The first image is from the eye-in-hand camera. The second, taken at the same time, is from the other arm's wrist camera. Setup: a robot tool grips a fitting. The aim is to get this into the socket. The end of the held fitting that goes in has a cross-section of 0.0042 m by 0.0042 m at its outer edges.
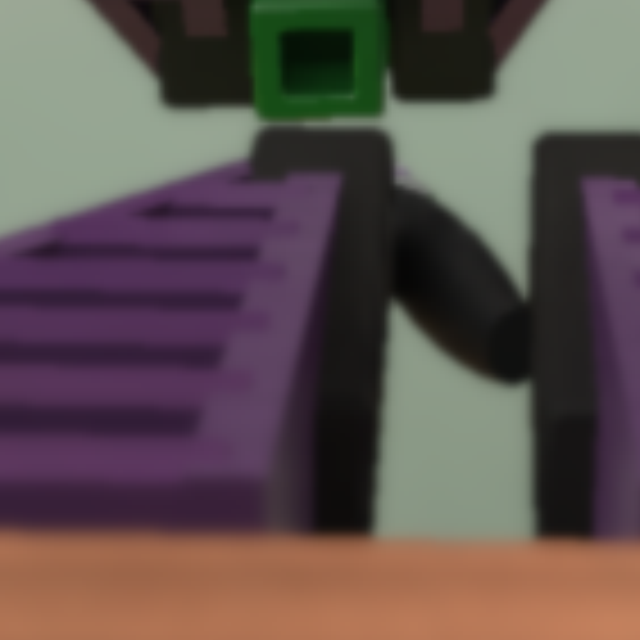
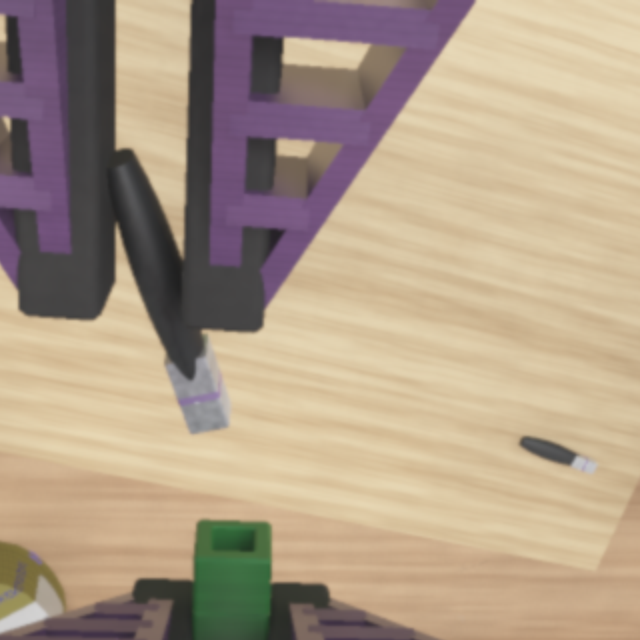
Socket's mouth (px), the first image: (317, 64)
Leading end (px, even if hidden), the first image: (358, 191)
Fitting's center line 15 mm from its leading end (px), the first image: (431, 265)
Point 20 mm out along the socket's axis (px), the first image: (303, 210)
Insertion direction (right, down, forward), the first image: [-0.04, -0.35, 0.94]
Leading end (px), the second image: (210, 419)
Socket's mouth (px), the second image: (233, 538)
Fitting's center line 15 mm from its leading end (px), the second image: (167, 294)
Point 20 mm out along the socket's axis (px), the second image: (239, 363)
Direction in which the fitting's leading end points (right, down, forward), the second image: [0.23, 0.75, 0.62]
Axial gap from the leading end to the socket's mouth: 13 mm
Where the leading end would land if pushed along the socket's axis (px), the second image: (208, 524)
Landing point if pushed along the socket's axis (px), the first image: (363, 101)
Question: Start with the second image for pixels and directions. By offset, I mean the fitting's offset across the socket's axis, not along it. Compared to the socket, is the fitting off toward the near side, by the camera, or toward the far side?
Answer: Toward the far side, 3 mm.
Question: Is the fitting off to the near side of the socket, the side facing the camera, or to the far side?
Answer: far
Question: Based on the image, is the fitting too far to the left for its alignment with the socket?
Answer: Yes
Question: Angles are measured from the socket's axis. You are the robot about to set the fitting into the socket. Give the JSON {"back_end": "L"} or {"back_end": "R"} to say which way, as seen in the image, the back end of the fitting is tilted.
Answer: {"back_end": "L"}
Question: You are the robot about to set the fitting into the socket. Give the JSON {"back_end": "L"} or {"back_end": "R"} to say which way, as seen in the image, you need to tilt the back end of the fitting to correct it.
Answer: {"back_end": "R"}
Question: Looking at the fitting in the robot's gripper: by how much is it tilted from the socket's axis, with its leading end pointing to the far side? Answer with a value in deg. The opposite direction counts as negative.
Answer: 10
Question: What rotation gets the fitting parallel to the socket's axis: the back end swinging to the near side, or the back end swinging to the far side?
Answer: Far side
